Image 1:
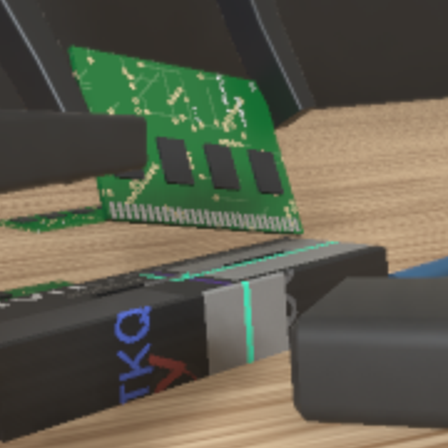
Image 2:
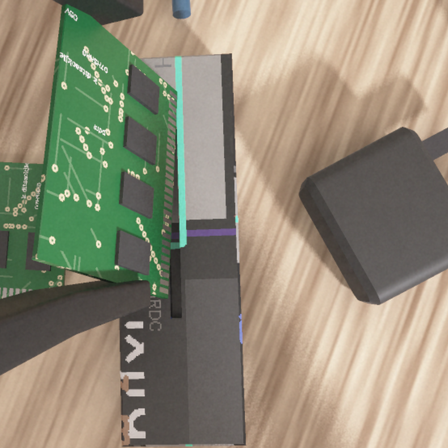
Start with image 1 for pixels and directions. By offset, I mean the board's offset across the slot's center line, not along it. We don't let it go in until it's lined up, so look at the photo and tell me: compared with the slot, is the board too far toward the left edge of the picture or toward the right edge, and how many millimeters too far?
Toward the right edge, 4 mm

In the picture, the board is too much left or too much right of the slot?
Too much right

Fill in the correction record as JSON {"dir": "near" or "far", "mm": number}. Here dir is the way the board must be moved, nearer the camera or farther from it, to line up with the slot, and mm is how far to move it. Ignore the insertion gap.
{"dir": "near", "mm": 3}

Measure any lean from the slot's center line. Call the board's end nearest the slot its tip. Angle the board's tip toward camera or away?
away

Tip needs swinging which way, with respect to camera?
Away from the camera.

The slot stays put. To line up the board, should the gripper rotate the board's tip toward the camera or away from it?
Rotate the tip 30° away from the camera.

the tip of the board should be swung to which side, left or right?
left
